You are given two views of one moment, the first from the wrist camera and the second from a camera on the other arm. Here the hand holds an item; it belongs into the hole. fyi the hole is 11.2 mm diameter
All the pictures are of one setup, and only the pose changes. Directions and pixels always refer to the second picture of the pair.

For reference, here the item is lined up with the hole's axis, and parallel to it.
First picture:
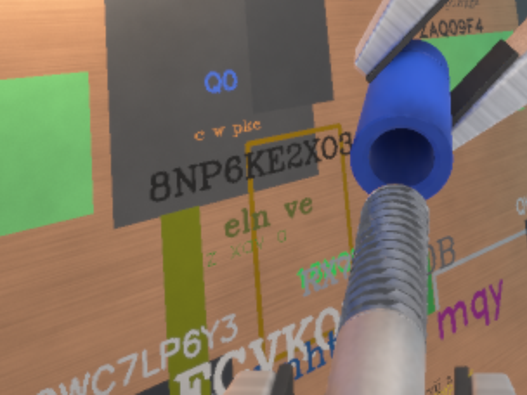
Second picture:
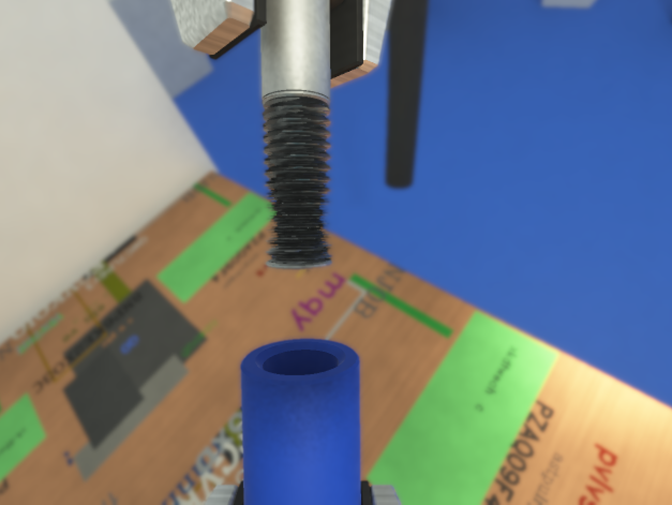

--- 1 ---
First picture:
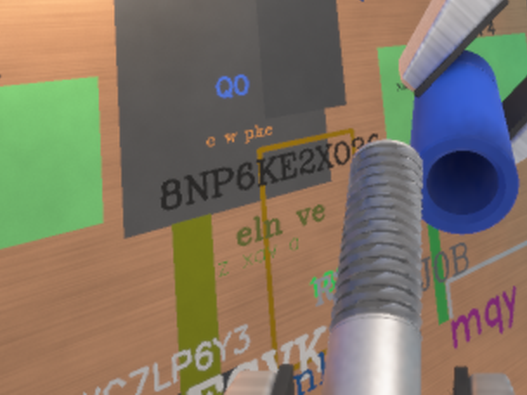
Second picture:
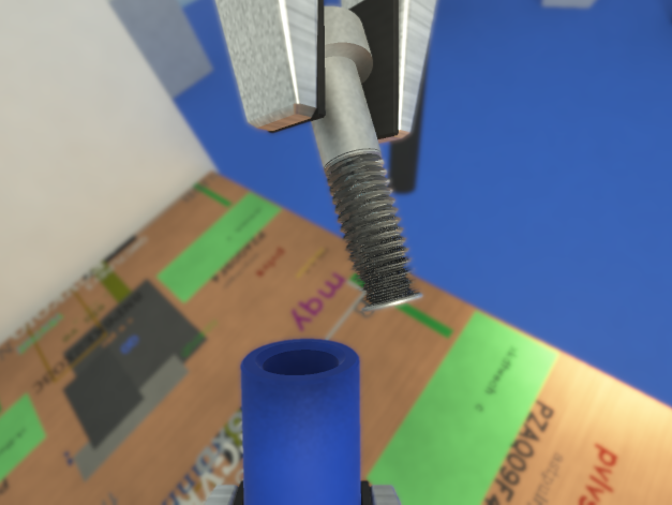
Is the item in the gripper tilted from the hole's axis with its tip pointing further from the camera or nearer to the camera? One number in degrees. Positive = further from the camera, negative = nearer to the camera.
-13
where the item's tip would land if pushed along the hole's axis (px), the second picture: (392, 351)
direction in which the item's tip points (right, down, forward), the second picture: [0.25, 0.95, -0.16]

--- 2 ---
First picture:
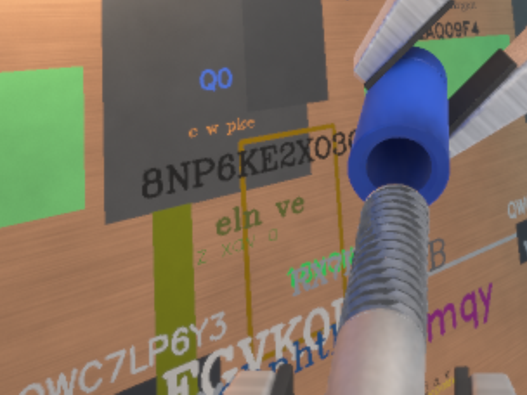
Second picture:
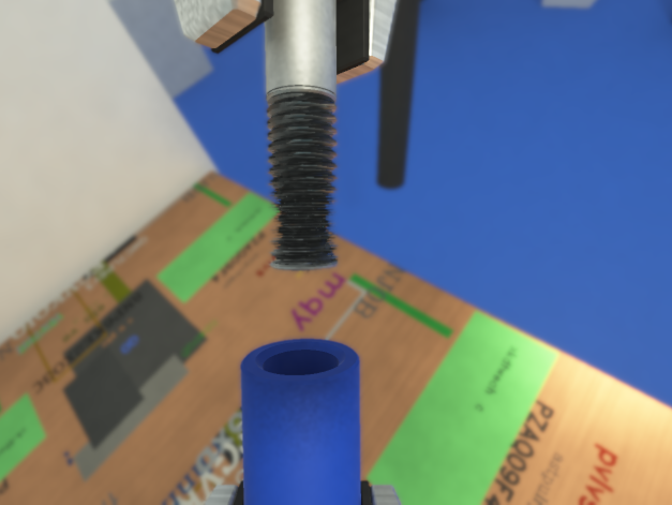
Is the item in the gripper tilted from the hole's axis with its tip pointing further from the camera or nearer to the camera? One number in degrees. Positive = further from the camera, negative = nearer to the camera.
0
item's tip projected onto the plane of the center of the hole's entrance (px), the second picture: (306, 360)
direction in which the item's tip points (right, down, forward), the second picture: [0.01, 1.00, 0.06]

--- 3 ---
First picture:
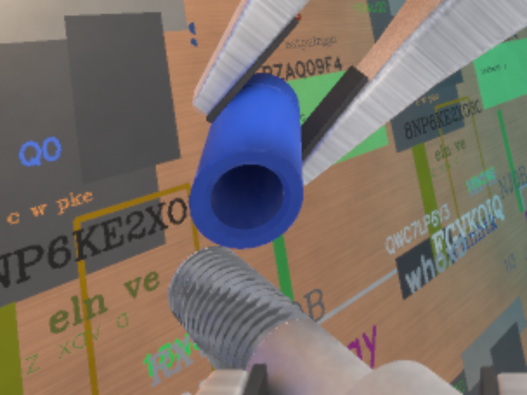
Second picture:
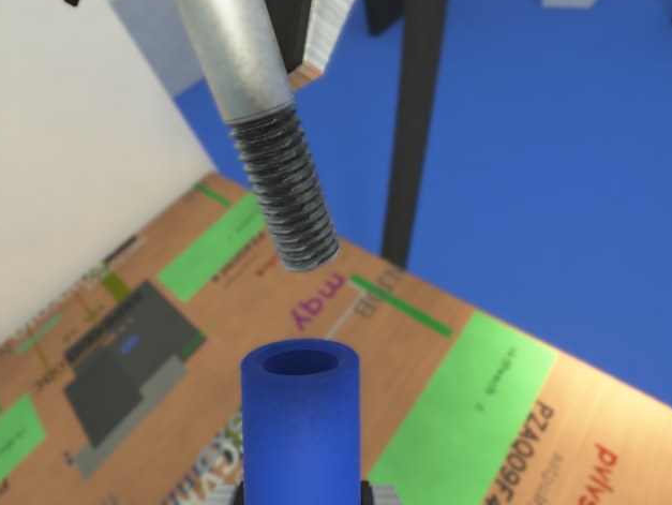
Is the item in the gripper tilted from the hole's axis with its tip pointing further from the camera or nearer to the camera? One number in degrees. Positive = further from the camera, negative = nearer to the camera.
24
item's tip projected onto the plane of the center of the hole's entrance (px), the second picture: (312, 343)
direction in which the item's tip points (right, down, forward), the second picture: [0.26, 0.84, 0.47]

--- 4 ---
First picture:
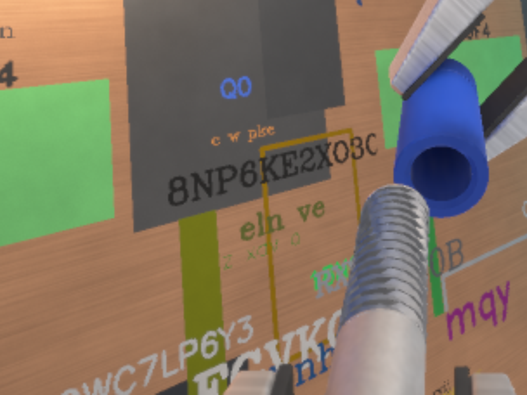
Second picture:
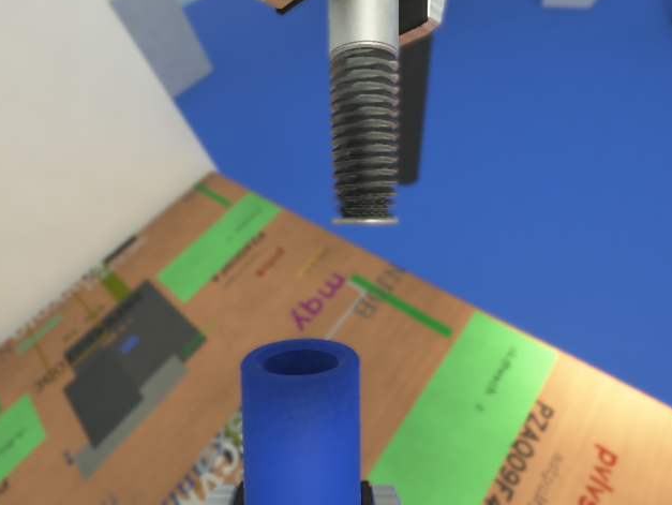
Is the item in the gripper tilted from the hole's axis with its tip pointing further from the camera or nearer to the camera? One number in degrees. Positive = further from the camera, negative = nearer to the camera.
0
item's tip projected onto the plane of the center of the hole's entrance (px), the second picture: (365, 356)
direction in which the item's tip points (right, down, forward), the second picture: [0.01, 1.00, 0.06]

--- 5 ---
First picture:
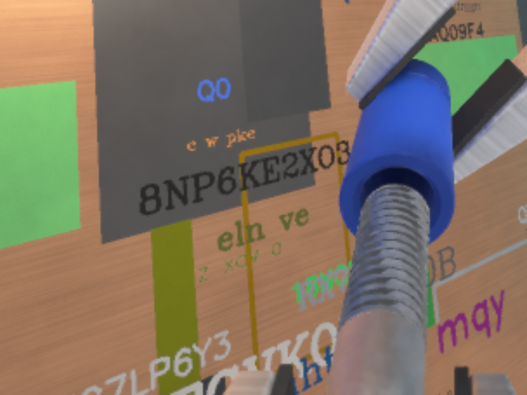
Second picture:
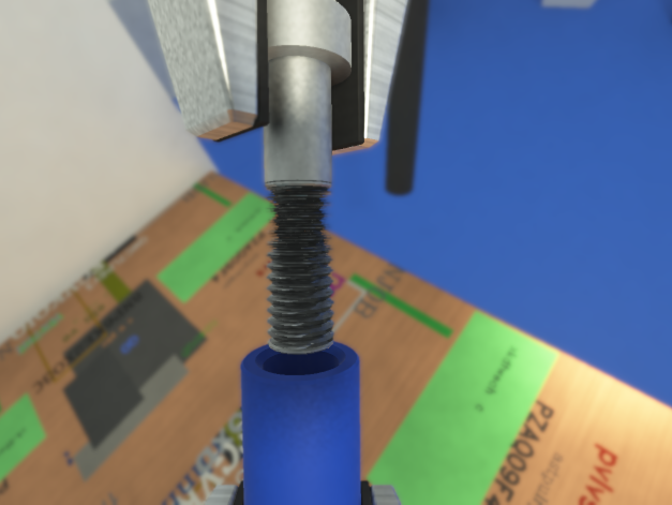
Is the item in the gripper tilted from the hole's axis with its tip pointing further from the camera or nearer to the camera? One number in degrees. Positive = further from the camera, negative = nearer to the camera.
0
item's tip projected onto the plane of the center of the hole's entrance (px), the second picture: (301, 356)
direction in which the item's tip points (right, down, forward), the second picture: [0.01, 1.00, 0.06]
